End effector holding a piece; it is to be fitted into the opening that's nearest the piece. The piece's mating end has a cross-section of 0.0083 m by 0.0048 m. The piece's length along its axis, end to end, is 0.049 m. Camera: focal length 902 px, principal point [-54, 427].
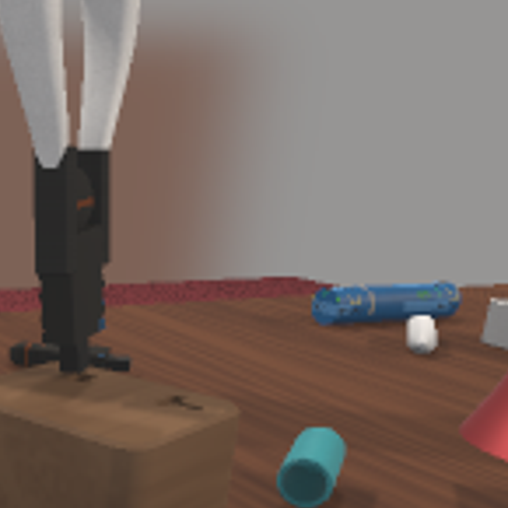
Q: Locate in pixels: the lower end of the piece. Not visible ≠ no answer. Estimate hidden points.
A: [76, 370]
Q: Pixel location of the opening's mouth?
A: [79, 377]
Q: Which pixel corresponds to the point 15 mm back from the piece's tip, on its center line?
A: [73, 312]
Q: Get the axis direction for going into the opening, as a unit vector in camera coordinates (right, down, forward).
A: [-0.03, 0.95, 0.32]
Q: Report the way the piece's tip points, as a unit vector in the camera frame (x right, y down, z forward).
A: [0.09, 0.94, 0.34]
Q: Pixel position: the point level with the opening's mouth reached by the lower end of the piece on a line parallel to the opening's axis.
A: [75, 375]
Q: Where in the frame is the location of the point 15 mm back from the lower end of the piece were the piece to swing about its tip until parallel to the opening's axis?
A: [80, 311]
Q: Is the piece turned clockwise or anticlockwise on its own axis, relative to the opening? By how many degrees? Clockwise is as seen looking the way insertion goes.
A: Hard to tell from this view: probably between 18° clockwise and 31° anticlockwise. A closer look or another angle would help.
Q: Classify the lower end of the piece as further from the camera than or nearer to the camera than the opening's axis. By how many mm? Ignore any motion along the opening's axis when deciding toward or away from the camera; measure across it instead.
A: Can't tell exactly from this view: somewhere between 1.0 mm nearer and 14.0 mm further. A closer look or another angle would help.
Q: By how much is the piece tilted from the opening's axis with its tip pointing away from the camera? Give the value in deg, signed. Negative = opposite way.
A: 2
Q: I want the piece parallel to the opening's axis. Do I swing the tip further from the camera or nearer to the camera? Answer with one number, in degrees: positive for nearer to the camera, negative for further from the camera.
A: 2
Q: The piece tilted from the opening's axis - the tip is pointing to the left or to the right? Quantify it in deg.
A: 7° right
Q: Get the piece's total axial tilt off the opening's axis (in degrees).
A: 7
